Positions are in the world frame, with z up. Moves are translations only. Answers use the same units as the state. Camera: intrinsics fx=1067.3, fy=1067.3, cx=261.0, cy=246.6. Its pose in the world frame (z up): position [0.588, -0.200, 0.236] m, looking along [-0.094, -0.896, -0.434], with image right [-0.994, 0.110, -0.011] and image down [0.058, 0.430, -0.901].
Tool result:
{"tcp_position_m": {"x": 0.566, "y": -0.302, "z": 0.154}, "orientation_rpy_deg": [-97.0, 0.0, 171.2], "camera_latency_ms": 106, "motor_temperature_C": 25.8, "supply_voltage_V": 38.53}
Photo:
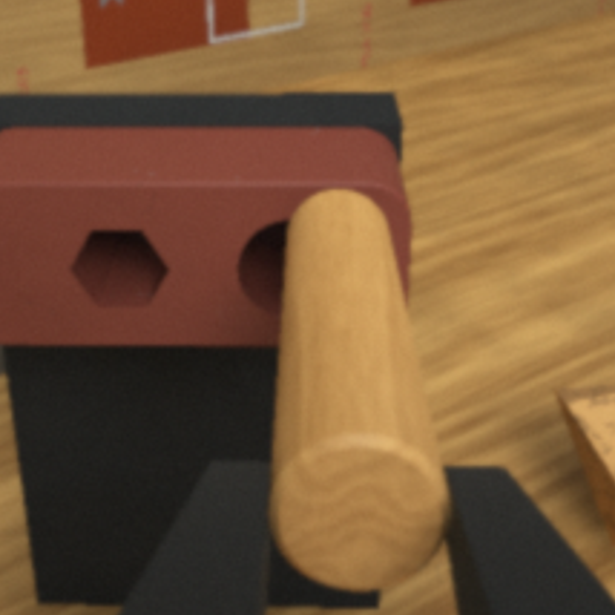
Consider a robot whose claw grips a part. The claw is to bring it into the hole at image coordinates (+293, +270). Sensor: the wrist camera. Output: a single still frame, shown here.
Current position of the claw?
{"x": 0.566, "y": -0.302, "z": 0.154}
